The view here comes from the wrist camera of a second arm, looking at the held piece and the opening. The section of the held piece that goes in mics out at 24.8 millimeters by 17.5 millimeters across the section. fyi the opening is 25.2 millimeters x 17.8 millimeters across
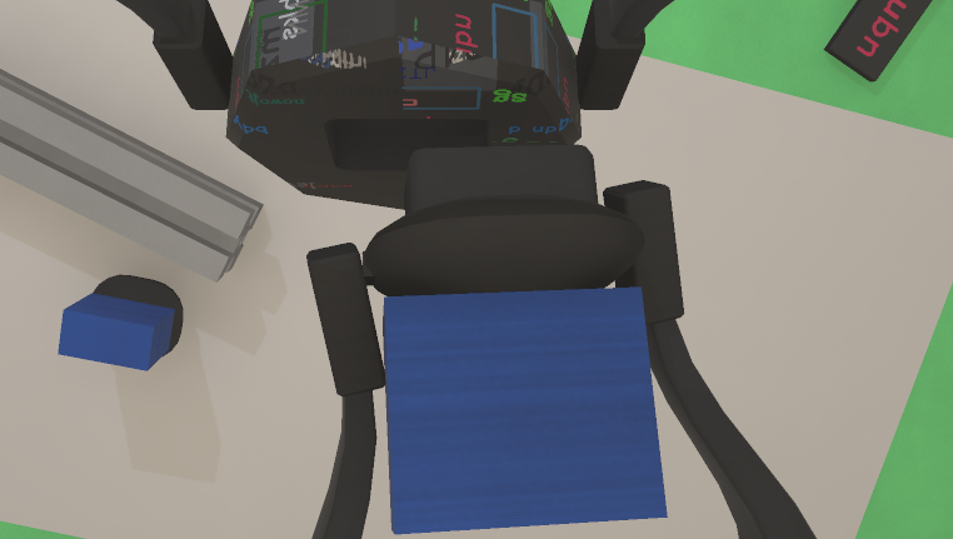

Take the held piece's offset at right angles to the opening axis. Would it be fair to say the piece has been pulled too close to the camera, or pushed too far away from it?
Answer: pulled
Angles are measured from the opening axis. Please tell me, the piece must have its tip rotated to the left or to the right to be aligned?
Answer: To the right.
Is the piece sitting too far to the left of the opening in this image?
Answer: No
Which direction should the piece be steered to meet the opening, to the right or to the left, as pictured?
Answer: It should be steered to the left.
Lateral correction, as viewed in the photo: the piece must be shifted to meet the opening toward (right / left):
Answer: Left
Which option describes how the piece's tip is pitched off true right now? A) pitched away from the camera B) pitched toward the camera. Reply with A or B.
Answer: B
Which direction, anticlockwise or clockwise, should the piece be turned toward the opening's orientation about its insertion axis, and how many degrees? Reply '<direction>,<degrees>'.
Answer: anticlockwise,4
